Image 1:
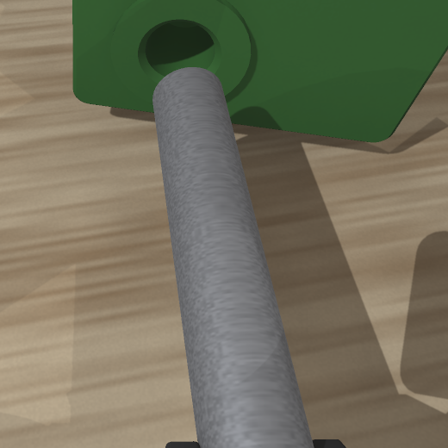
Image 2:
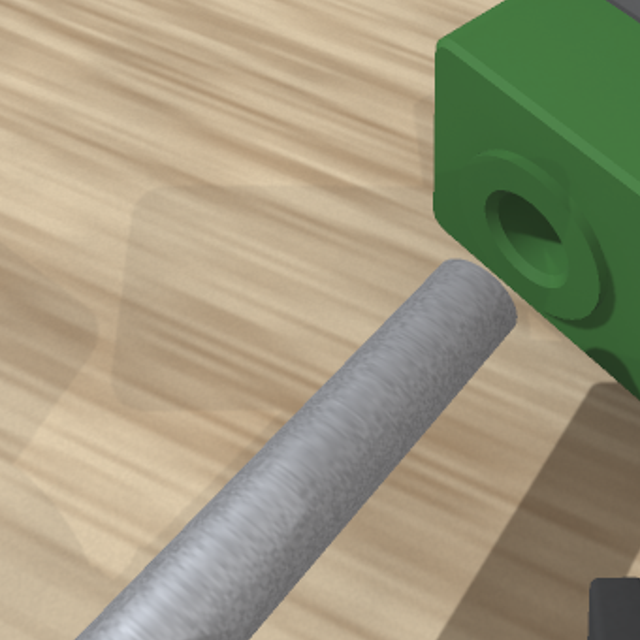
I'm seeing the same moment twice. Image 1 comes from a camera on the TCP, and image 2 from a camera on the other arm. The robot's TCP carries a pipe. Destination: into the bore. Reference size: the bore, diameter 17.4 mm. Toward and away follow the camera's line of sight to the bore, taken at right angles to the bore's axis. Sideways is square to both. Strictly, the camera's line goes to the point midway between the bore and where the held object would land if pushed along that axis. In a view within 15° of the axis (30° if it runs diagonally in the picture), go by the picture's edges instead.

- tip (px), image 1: (187, 96)
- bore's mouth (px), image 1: (179, 56)
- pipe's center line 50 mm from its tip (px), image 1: (221, 274)
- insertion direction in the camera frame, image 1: [0.16, -0.81, 0.56]
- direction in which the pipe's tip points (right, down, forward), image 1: [-0.03, -0.79, 0.61]
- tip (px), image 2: (477, 296)
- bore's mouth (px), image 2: (525, 240)
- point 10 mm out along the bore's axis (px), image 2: (485, 271)
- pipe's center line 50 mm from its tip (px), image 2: (267, 527)
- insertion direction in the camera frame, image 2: [0.70, -0.54, 0.46]
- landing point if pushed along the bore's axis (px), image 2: (538, 248)
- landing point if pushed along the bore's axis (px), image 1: (191, 55)
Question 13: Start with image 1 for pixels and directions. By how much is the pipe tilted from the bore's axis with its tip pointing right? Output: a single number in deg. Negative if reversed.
-10.7
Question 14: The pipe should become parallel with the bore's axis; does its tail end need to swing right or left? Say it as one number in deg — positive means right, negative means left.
-10.7
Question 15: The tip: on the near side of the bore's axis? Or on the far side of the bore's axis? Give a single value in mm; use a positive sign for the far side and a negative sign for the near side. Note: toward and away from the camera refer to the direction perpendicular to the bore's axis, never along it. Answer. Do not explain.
0
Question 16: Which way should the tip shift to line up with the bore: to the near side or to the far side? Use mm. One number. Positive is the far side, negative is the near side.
0
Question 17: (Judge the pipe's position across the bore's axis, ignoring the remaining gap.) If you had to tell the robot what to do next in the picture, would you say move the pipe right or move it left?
I'd say move it left.
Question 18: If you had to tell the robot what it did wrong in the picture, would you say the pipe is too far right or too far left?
I'd say it's too far right.
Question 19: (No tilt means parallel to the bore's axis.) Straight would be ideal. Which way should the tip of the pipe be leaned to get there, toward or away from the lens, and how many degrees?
Toward the lens, 3.3°
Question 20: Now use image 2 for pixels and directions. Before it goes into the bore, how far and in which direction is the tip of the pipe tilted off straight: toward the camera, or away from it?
7.9° away from the camera
